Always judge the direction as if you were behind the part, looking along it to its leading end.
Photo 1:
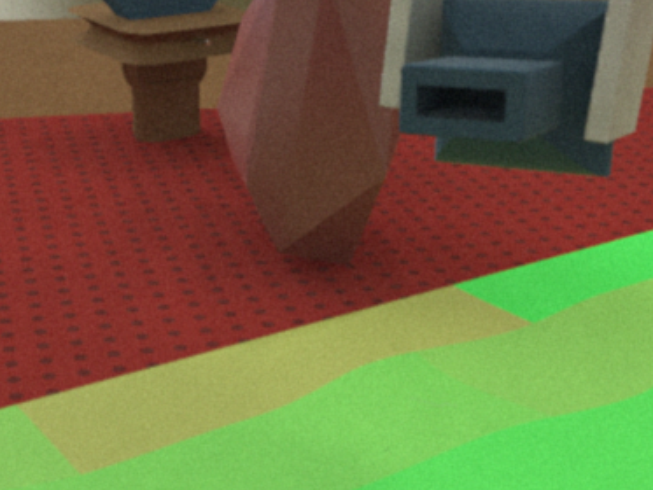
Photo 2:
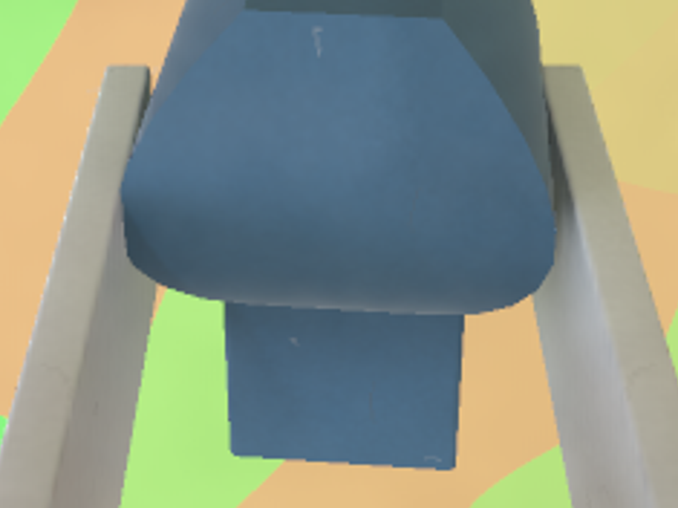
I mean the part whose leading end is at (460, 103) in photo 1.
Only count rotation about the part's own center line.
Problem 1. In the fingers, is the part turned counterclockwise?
no
